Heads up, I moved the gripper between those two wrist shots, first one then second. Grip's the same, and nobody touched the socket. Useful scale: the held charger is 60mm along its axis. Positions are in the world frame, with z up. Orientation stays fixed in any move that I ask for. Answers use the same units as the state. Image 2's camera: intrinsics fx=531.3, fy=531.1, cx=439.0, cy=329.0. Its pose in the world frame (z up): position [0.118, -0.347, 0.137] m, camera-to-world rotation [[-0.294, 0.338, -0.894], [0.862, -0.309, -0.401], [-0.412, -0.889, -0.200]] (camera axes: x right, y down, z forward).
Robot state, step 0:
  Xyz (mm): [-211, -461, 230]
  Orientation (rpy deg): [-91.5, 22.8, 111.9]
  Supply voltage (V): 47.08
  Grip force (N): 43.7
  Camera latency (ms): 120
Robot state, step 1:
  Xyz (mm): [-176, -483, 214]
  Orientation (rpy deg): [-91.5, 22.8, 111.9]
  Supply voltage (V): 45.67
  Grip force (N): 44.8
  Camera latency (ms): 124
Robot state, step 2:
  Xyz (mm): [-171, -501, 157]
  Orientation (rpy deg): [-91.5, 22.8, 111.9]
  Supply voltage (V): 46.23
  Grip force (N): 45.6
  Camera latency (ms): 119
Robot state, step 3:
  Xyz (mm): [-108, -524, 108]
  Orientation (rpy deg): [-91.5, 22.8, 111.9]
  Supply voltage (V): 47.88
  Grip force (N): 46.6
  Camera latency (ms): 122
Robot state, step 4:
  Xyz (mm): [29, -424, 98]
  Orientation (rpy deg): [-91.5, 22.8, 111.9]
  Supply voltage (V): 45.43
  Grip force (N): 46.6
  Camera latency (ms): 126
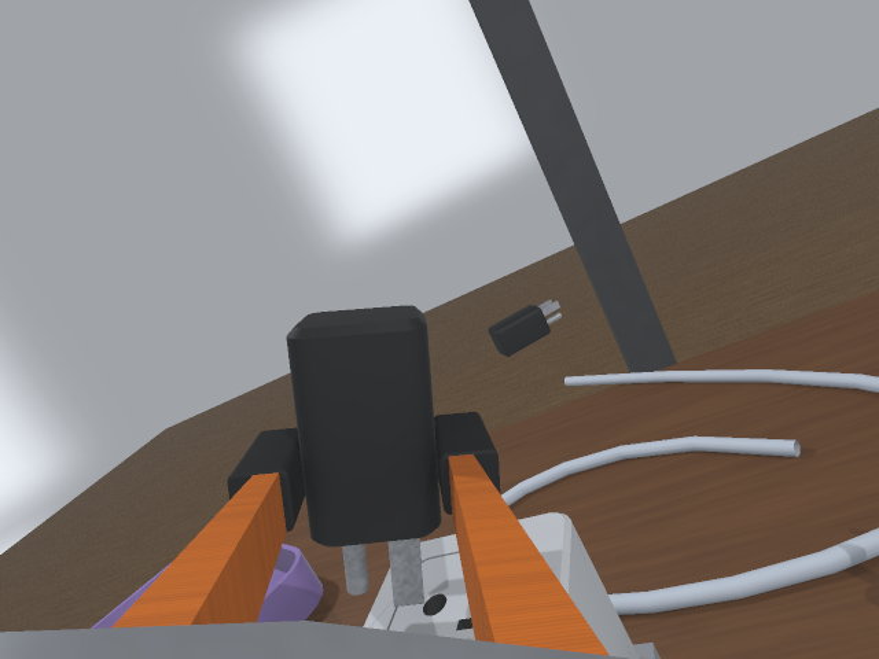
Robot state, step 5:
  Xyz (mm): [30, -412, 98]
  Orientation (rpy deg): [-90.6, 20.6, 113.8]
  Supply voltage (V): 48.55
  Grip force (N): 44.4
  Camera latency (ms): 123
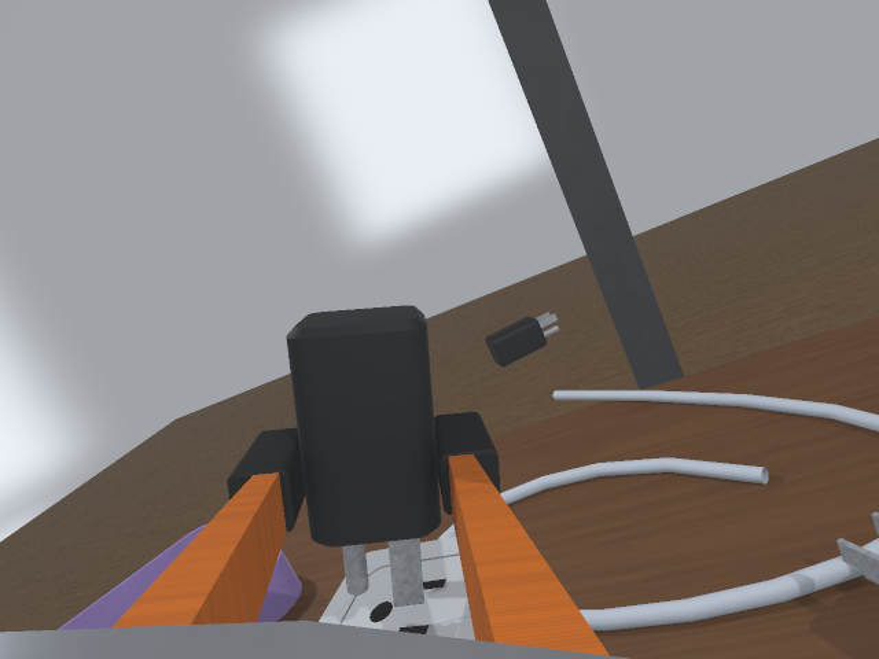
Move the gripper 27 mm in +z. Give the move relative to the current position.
[0, 0, 27]
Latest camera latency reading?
123 ms
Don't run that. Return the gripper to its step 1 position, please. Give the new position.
[-176, -483, 214]
